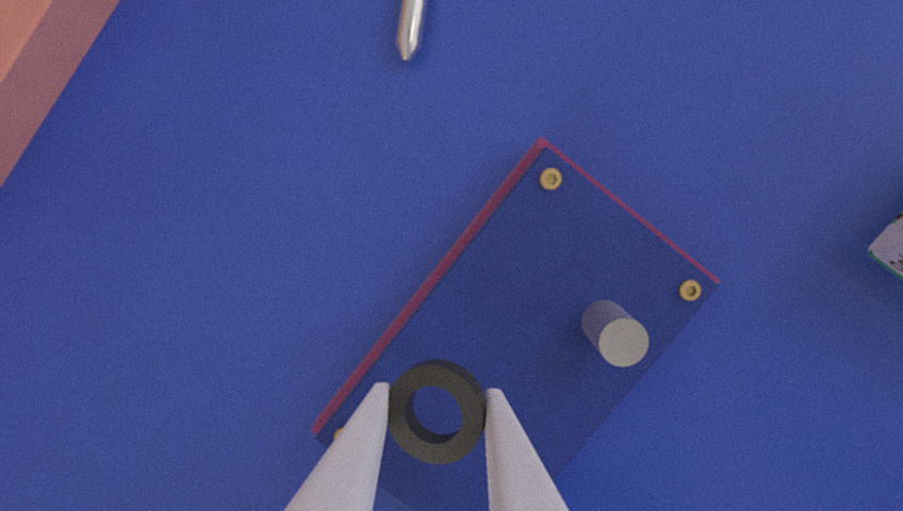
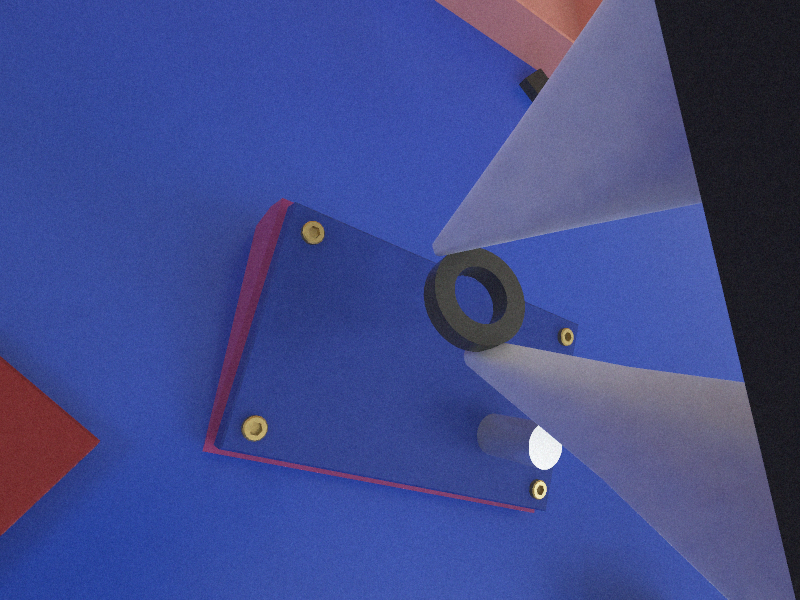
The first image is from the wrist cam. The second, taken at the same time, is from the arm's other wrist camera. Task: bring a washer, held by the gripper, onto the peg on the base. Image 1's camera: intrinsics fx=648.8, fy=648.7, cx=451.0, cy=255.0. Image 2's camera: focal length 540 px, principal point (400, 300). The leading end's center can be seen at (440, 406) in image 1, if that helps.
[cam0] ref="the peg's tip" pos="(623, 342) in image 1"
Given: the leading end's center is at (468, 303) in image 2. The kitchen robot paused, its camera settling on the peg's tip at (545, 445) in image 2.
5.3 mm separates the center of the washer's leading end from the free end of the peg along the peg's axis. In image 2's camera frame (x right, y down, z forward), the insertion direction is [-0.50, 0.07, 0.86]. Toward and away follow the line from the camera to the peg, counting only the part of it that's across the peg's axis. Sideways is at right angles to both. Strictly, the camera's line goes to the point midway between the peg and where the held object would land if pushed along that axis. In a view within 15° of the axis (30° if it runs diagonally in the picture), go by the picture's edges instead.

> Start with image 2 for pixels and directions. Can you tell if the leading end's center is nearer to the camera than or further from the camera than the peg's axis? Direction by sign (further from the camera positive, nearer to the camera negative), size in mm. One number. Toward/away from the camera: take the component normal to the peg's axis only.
-29.4
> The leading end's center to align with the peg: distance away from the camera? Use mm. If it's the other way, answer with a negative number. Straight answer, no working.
+29.4
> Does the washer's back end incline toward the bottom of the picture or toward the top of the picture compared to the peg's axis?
up
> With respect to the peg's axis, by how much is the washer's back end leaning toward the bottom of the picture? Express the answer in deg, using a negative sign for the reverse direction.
-15
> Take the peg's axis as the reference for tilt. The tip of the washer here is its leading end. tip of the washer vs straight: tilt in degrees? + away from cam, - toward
+6°
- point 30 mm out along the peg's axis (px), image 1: (670, 390)
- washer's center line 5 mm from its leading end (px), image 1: (433, 415)
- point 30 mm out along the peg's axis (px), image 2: (664, 472)
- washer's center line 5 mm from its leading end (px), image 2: (481, 294)
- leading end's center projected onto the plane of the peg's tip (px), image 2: (453, 304)
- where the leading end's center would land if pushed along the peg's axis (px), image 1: (440, 397)
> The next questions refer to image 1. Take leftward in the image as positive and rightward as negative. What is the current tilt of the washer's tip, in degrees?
-14°
